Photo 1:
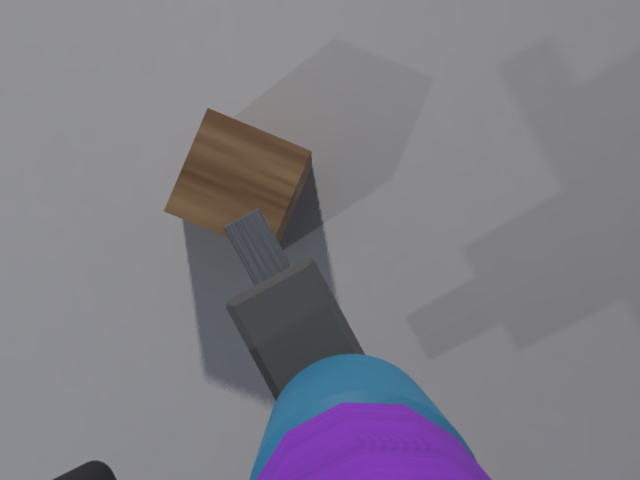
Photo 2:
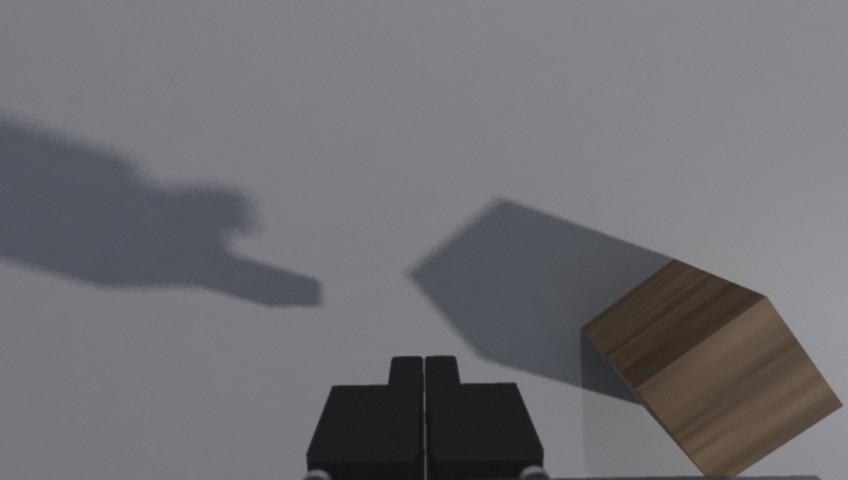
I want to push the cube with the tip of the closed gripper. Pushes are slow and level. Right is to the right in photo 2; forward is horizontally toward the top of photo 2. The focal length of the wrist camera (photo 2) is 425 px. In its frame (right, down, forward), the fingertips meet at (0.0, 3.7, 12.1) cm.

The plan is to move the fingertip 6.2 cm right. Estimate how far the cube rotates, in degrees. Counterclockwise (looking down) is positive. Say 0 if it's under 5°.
0
